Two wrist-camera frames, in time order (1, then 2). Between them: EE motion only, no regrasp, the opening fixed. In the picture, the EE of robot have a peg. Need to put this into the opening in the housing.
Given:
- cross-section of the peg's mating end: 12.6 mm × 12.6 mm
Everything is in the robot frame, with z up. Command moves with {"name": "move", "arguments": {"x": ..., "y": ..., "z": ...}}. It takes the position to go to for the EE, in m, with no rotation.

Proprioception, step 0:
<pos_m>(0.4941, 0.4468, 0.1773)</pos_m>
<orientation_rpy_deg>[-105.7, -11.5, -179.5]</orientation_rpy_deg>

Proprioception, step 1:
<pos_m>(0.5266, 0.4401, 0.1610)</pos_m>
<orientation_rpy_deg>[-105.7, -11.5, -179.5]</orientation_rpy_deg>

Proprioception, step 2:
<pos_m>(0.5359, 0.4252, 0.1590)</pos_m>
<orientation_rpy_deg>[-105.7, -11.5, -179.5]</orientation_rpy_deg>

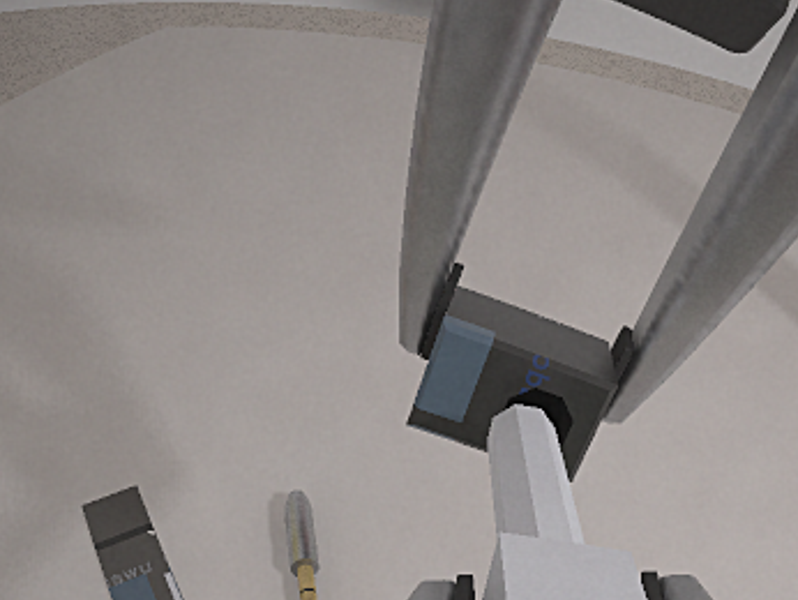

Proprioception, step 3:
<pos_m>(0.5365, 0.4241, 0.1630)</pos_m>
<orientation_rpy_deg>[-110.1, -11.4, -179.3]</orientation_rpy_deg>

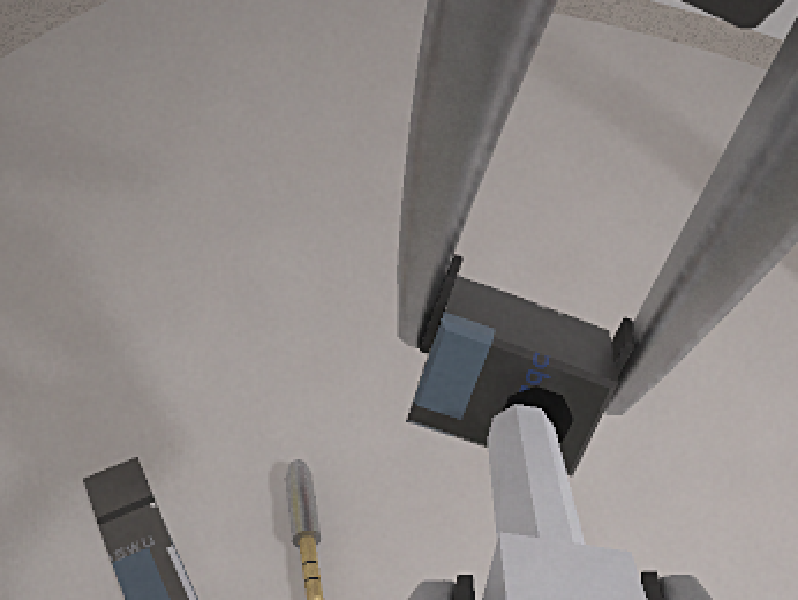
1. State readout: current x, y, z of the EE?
(0.5365, 0.4241, 0.1630)
